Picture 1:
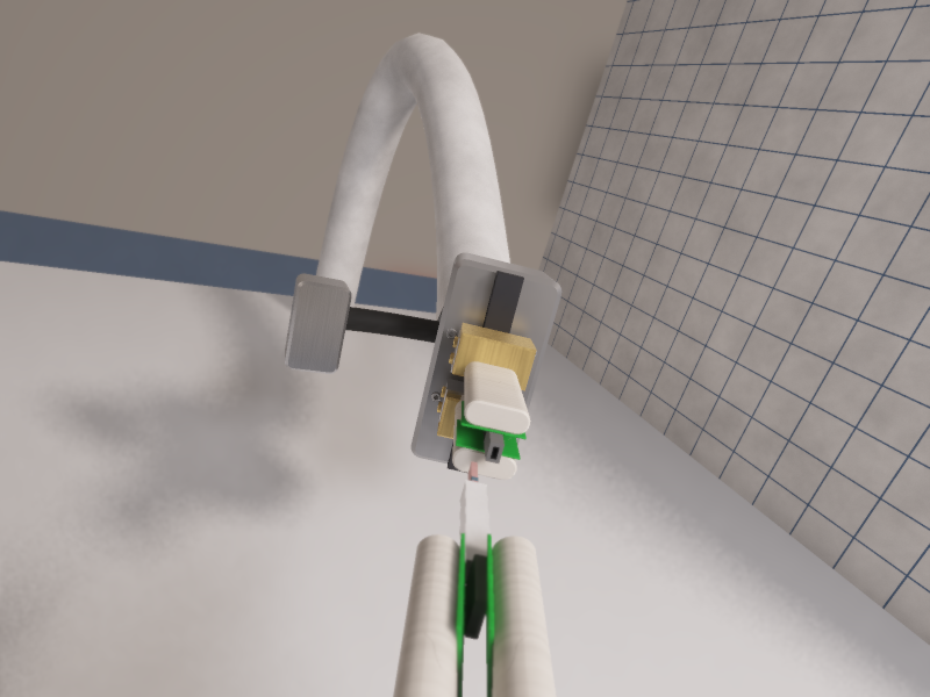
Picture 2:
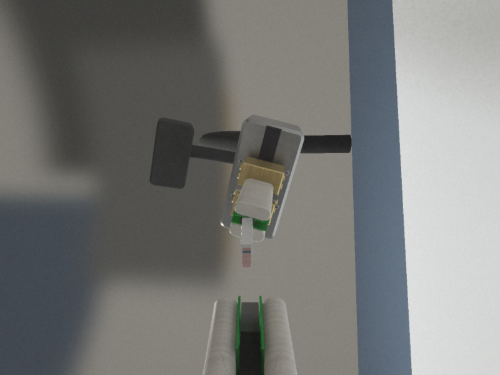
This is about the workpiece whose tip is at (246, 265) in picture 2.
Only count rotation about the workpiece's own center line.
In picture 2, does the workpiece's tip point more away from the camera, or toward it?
Toward
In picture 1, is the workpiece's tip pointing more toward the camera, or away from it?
Away
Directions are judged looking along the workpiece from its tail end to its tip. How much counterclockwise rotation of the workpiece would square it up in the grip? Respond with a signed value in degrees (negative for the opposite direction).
+14
